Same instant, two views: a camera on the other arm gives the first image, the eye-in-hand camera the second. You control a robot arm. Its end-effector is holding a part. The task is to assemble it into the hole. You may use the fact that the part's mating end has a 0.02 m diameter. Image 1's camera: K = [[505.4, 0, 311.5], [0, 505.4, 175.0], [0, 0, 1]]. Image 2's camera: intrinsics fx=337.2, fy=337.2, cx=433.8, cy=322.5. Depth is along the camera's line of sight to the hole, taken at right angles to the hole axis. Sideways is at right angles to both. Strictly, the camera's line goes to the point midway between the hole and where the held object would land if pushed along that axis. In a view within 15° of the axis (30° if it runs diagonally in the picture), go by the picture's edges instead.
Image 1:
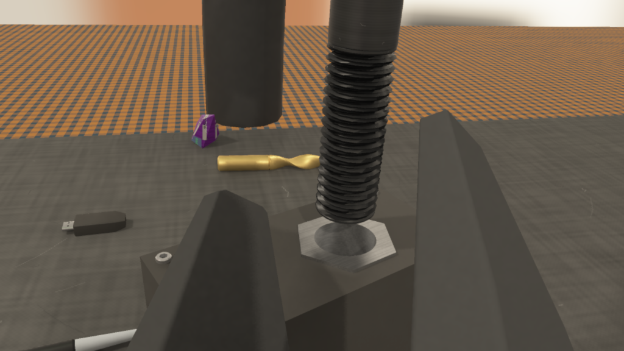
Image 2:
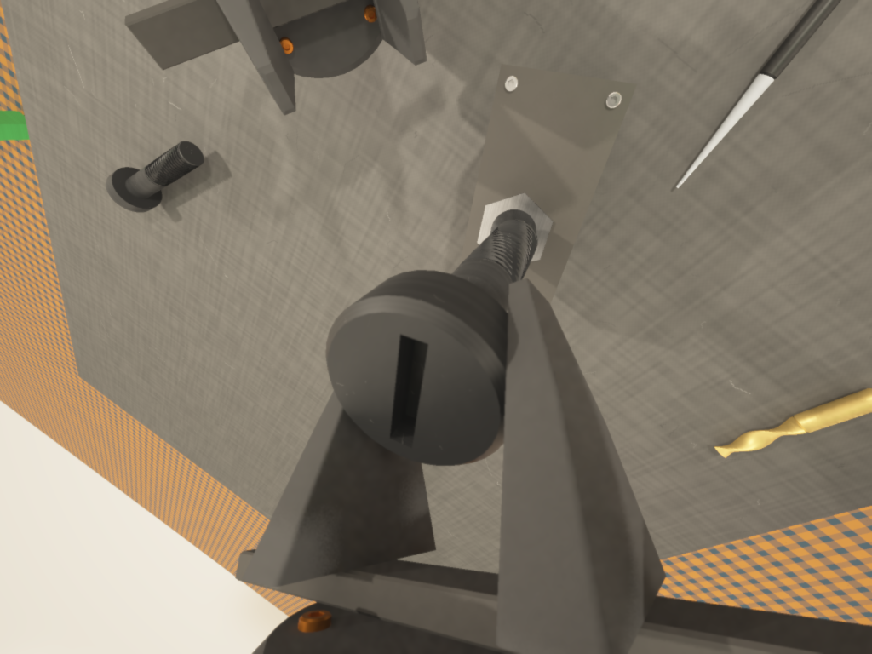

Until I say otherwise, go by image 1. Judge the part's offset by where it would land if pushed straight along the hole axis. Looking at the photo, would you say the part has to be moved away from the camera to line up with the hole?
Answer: No

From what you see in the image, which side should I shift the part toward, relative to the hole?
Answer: The right

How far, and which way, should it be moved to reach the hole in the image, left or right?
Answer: 0.7 mm right

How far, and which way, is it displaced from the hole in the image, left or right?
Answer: 0.7 mm left
